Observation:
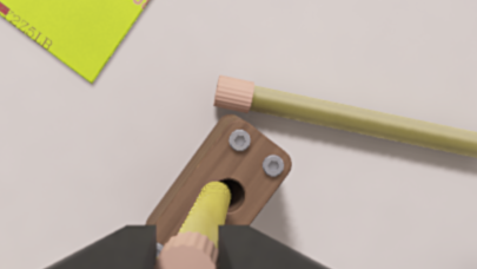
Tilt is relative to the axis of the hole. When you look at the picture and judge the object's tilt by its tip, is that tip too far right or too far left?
The tip is too far right.
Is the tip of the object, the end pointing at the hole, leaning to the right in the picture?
Yes
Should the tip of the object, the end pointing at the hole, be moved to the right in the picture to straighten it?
No
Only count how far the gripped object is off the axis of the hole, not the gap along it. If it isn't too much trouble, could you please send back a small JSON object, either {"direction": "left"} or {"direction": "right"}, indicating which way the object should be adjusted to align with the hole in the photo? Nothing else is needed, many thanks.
{"direction": "right"}
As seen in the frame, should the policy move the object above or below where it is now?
Below
